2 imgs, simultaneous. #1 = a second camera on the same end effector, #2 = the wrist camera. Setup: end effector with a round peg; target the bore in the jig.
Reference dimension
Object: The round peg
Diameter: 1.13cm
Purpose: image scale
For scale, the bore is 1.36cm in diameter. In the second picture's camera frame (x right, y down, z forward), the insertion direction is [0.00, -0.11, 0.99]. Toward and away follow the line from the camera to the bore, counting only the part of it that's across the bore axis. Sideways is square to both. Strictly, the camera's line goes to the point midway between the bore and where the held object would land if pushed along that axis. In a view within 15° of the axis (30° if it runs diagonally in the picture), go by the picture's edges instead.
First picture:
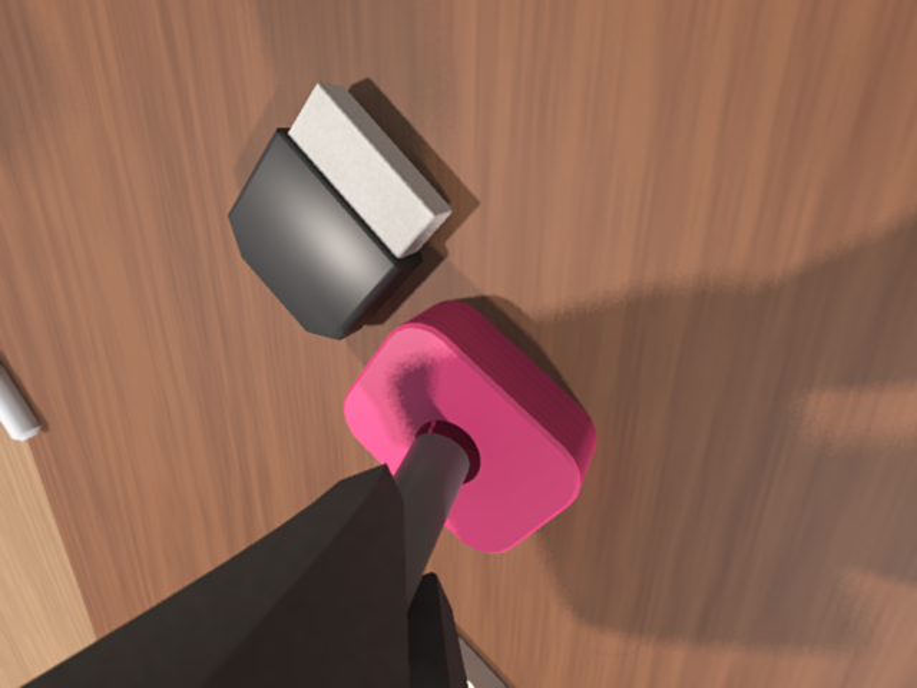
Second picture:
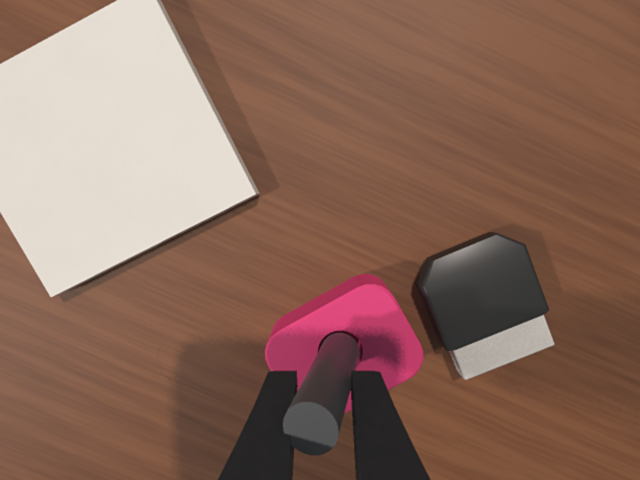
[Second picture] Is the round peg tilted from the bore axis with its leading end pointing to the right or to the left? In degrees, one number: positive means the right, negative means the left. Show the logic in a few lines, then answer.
Leading end at [340, 351]
30 mm back along its center line: [317, 410]
If it were straight, that would be at [346, 411]
The difference has a component of 29.4 px to the left
At about 4.69 px/mm, that's 29.4 / 4.69 = 6.3 mm
Its back end leans asin(6.3 / 30) = 12° that way, so its leading end points to the right
Final answer: +12
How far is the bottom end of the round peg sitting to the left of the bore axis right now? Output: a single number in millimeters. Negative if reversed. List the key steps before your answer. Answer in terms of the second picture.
Leading end at [340, 351], bore at [340, 352]
Gap along the axis ≈ 1.3 mm
Pushed straight in, it lands at [340, 349]
Its miss has a component of 0.4 px to the right
Scale that way ≈ 3.36 px/mm
Offset = 0.4 / 3.36 = 0.1 mm
Final answer: -0.1
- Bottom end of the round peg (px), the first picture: [439, 457]
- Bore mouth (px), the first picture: [446, 453]
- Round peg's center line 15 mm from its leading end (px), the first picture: [406, 523]
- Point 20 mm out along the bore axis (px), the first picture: [389, 522]
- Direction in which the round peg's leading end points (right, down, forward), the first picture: [0.32, -0.52, 0.80]
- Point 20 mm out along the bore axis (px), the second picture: [343, 387]
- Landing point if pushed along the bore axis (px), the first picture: [442, 453]
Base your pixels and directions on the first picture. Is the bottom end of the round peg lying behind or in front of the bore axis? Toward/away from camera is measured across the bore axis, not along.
Behind
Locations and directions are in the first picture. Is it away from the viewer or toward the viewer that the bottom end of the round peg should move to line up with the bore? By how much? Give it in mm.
Toward, 0.7 mm
